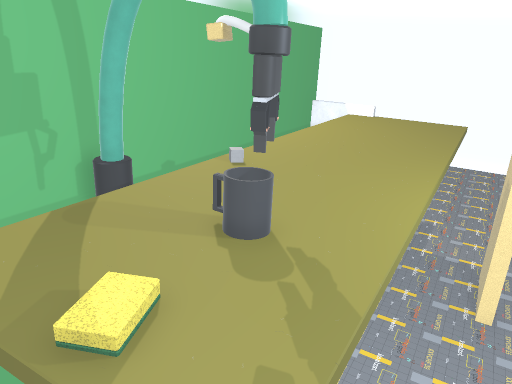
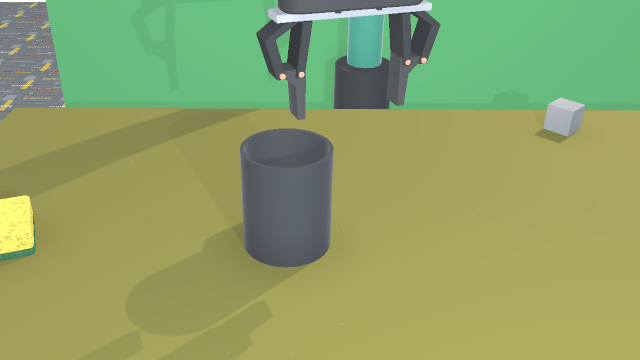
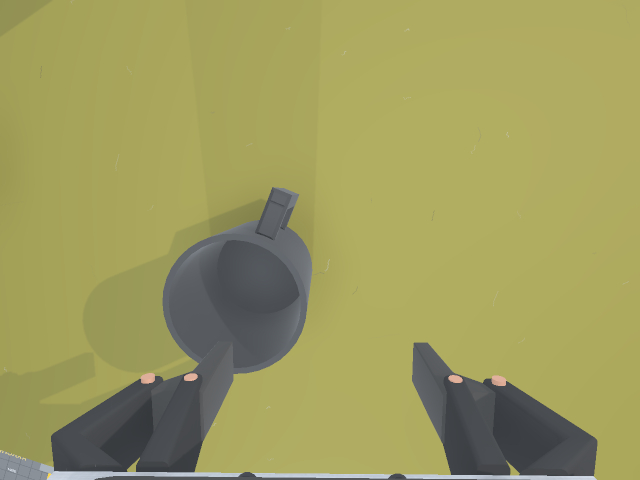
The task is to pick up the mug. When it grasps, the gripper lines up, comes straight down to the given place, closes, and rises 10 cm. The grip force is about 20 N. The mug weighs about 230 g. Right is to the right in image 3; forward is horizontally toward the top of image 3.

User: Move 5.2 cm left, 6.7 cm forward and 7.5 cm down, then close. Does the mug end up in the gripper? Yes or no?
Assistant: Yes

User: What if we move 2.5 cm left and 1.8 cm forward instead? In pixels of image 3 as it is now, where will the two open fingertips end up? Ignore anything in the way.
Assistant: (176, 324) and (358, 325)

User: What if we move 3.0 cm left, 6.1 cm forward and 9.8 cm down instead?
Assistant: (222, 214) and (338, 215)
